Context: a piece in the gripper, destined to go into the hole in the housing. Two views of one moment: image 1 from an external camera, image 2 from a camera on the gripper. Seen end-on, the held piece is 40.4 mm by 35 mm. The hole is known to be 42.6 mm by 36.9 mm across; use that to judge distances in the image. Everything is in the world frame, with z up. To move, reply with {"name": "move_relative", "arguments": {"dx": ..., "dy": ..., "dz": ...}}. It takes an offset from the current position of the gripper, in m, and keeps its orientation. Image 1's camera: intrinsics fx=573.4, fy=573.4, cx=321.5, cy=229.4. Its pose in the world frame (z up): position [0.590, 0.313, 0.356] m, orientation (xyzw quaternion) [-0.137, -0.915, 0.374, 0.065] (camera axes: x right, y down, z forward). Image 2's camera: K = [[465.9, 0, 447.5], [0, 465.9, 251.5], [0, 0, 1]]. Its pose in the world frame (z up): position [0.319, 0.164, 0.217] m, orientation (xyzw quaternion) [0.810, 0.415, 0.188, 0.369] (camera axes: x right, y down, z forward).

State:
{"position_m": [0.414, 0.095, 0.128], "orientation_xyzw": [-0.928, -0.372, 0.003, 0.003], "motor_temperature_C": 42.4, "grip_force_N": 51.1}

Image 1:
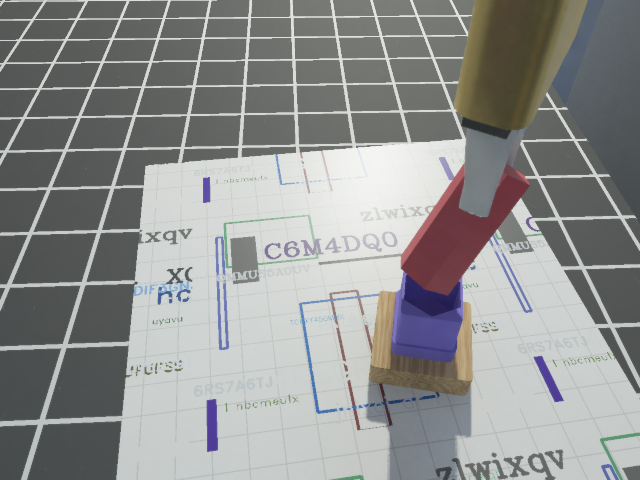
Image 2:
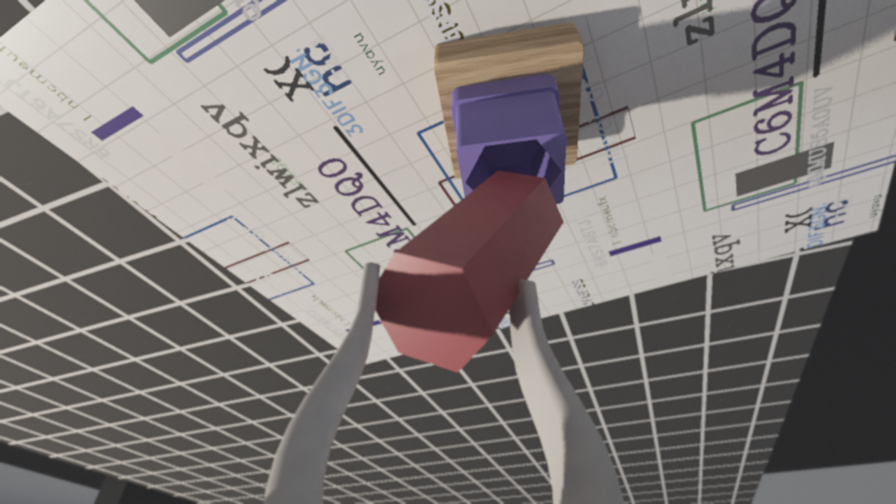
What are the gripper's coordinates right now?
[0.414, 0.095, 0.128]
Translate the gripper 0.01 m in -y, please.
{"name": "move_relative", "arguments": {"dx": 0.000, "dy": -0.010, "dz": 0.000}}
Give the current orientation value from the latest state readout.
[-0.928, -0.372, 0.003, 0.003]
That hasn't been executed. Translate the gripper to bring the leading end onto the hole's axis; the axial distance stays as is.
{"name": "move_relative", "arguments": {"dx": -0.007, "dy": 0.003, "dz": 0.000}}
